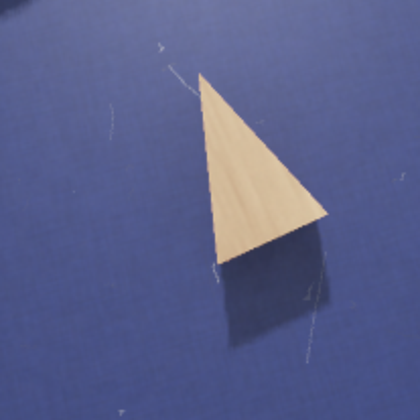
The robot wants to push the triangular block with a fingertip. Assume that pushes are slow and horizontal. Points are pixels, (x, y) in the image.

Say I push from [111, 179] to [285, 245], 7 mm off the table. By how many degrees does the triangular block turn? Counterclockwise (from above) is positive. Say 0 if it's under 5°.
48
